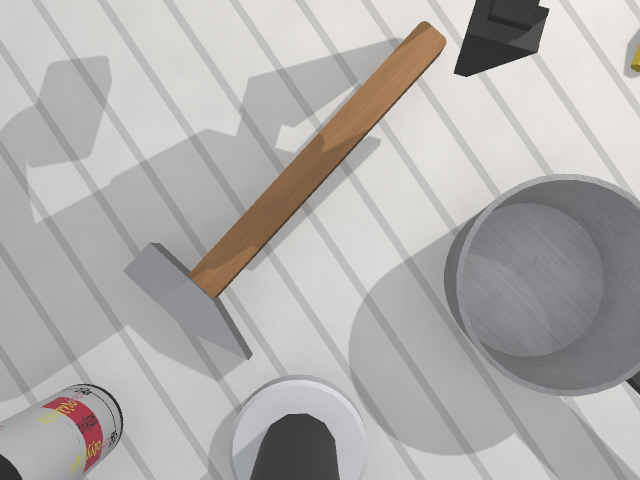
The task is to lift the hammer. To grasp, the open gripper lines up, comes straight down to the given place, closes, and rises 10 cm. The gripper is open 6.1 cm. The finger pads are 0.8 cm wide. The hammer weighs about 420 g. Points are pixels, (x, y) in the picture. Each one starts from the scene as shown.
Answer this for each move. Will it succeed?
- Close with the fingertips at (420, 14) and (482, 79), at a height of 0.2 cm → No
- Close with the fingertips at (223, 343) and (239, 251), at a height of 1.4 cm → No
